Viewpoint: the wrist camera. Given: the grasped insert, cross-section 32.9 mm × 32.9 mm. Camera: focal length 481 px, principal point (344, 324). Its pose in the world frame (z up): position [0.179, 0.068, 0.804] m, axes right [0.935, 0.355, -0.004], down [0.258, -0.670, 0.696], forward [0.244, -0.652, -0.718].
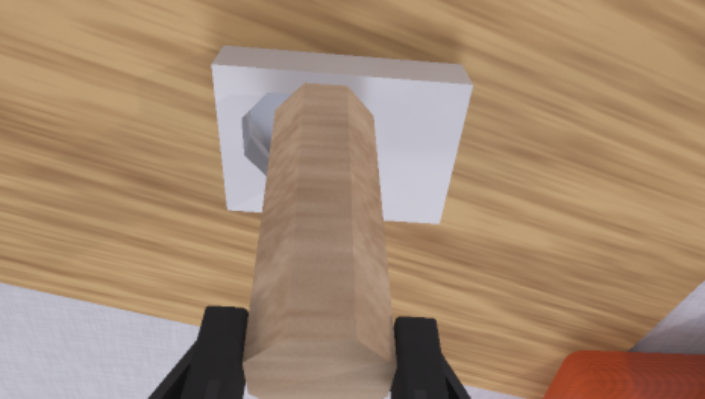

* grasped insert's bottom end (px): (323, 131)
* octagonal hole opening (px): (287, 140)
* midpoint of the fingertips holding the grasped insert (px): (321, 332)
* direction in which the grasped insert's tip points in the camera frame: [-0.01, -0.80, 0.59]
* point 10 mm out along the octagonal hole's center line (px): (285, 152)
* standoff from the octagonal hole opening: 0.0146 m
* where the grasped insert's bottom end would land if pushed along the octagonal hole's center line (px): (325, 115)
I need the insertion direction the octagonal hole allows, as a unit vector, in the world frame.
[0.00, 0.00, -1.00]
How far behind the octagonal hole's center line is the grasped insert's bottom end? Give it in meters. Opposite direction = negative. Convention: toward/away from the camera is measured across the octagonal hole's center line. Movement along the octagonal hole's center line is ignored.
-0.0122
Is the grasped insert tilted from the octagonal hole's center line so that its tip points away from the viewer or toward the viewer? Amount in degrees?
toward, 9°
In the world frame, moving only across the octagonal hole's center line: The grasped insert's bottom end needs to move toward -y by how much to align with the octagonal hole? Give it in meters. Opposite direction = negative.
+0.0140
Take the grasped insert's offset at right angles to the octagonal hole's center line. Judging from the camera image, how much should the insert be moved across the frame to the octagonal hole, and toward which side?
12.3 mm toward the left
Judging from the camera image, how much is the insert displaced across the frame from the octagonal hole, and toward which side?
12.3 mm toward the right
